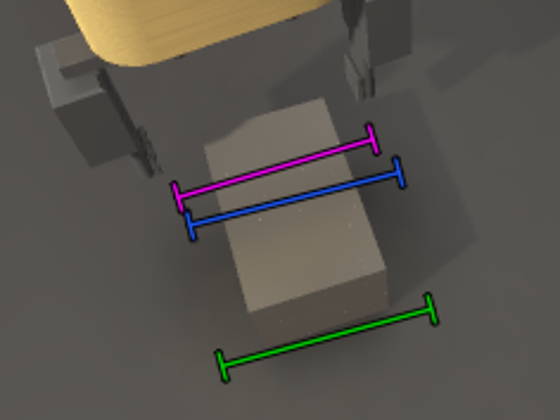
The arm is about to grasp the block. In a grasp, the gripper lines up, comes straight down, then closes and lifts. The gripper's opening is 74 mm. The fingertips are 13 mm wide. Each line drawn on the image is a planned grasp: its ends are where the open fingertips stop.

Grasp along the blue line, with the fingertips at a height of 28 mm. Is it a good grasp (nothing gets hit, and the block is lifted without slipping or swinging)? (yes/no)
yes
